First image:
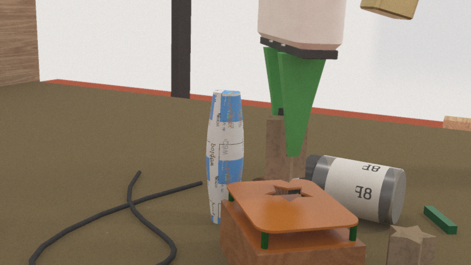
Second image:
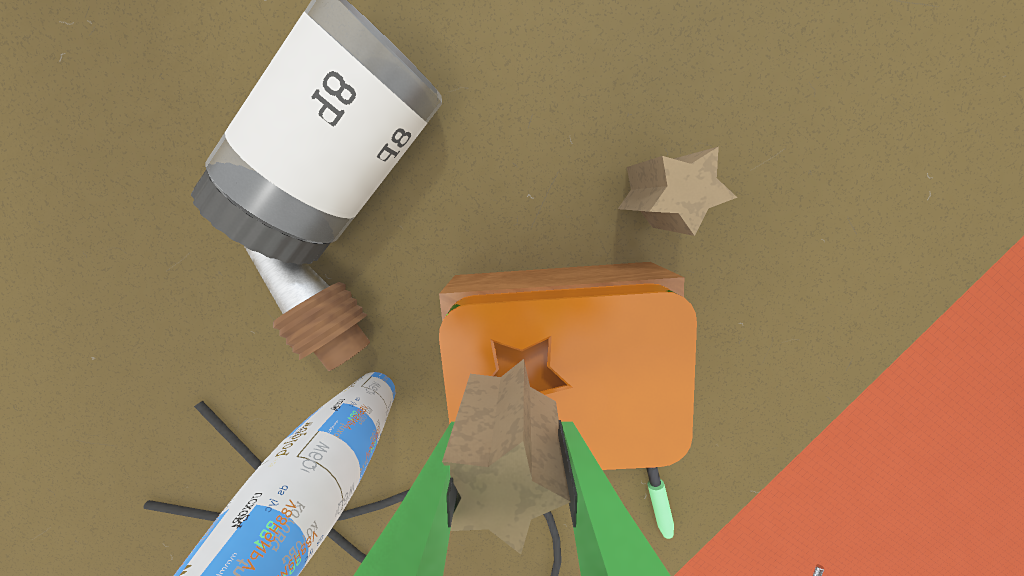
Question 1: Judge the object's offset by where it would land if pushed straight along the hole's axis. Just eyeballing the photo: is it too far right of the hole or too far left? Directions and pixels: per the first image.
It's too far left.
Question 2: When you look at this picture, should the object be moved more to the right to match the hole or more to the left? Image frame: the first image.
right
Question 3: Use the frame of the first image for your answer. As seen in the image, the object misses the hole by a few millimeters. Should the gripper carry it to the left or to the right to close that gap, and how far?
To the right, 5.2 mm
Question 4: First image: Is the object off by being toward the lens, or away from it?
Away from the lens, 4.3 mm.
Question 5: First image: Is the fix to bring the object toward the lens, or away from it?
Toward the lens, 4.3 mm.
